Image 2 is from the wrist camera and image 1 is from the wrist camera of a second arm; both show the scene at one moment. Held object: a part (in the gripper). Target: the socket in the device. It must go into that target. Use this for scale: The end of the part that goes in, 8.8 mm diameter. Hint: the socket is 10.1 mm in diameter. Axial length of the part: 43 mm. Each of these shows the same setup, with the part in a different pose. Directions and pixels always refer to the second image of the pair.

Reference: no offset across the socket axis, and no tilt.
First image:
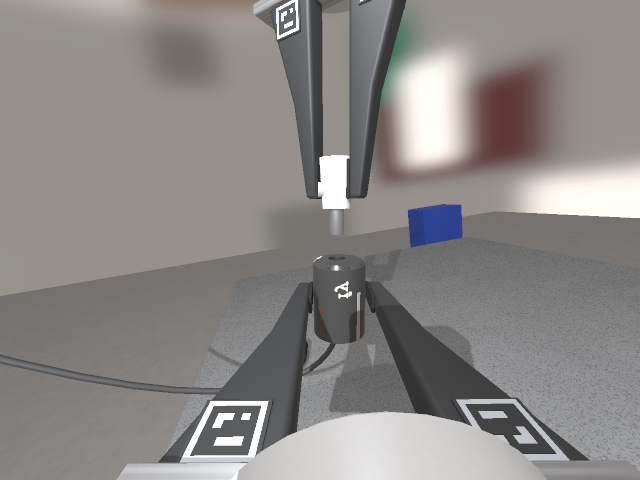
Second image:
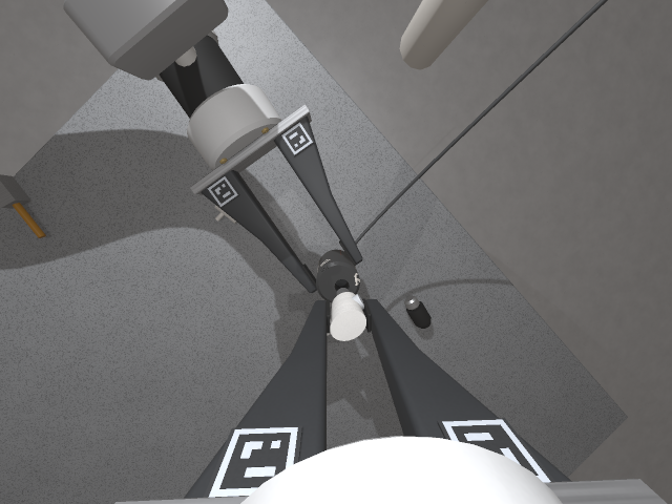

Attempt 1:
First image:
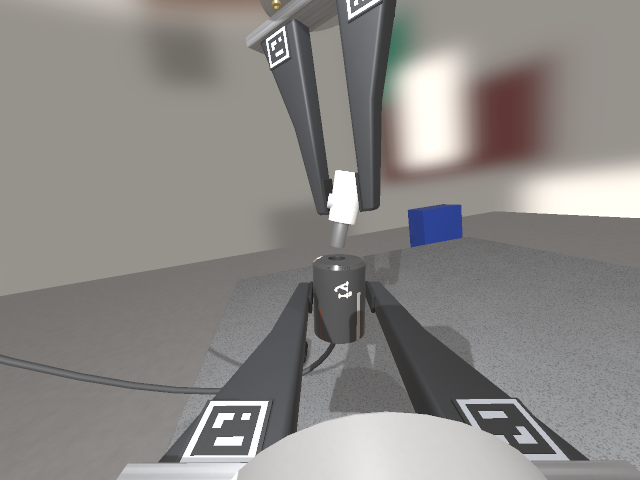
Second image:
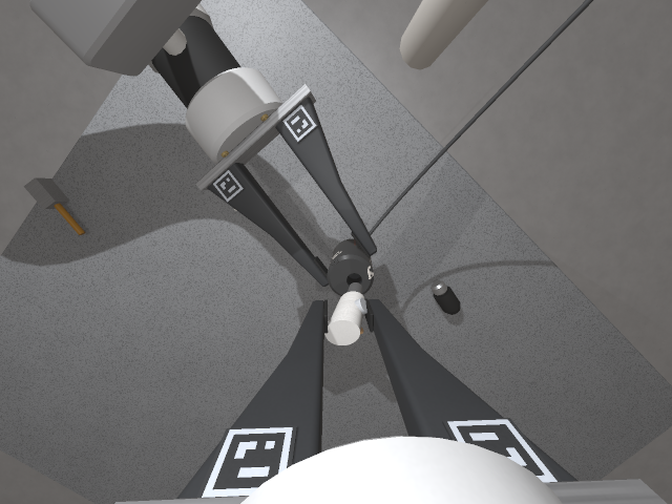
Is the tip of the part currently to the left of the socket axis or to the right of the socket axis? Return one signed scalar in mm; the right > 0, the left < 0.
1.2
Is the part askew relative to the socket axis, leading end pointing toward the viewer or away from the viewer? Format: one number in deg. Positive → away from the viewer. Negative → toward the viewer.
-7.0
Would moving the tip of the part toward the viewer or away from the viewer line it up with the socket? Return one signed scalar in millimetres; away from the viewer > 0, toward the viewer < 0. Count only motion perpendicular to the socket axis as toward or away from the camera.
-2.4
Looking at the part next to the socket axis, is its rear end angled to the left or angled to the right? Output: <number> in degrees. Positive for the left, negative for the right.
8.8
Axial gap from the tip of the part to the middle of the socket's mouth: 6.7 mm
